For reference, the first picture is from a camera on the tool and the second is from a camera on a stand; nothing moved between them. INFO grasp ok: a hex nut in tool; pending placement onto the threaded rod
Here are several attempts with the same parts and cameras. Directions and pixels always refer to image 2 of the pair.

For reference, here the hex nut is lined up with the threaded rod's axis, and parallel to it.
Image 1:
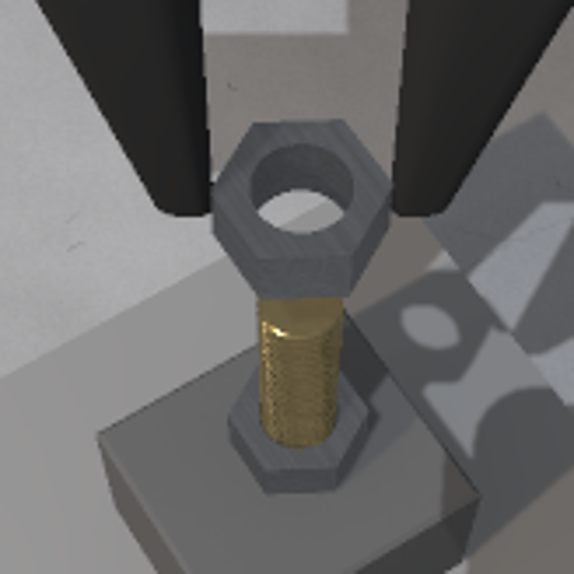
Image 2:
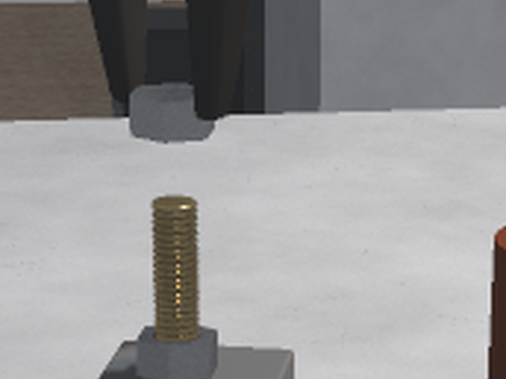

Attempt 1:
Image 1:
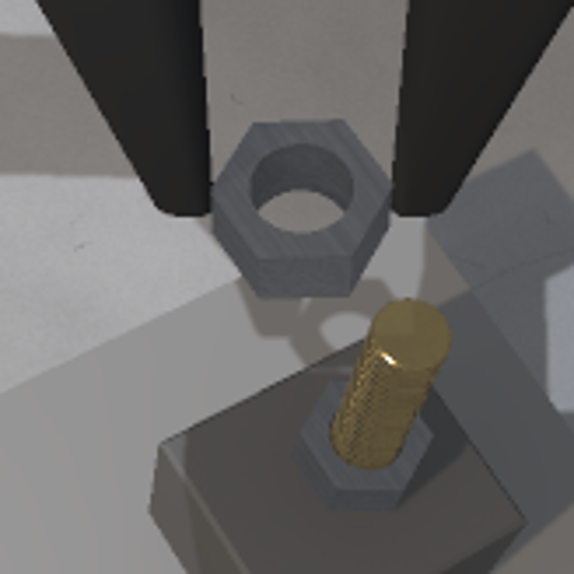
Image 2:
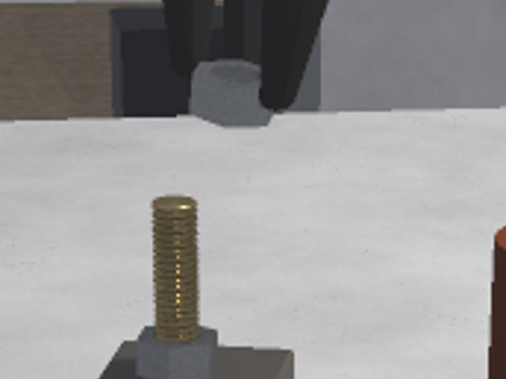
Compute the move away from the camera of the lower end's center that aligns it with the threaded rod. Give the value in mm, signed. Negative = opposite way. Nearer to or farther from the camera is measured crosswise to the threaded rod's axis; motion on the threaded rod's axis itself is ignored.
8.7
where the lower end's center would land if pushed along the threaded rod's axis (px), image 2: (233, 214)
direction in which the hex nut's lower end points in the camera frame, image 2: [-0.12, 0.86, 0.49]

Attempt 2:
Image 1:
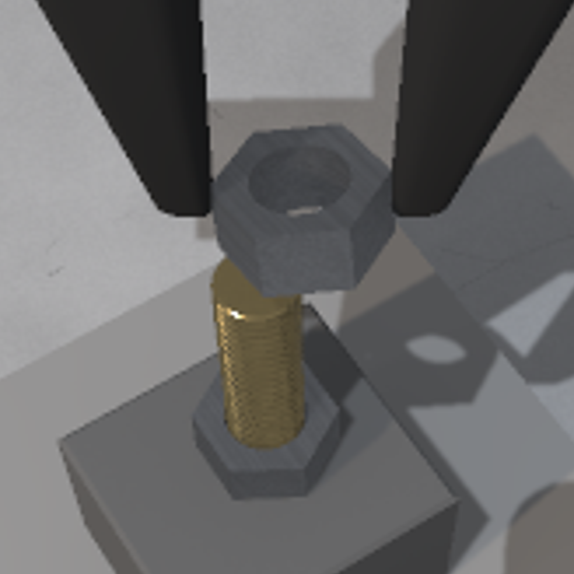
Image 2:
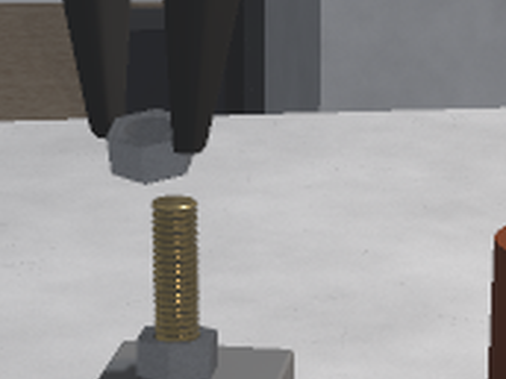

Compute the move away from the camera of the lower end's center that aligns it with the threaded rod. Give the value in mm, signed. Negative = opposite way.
-2.9
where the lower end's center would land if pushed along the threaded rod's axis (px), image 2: (154, 196)
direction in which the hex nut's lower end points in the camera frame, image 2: [0.06, 0.80, 0.60]
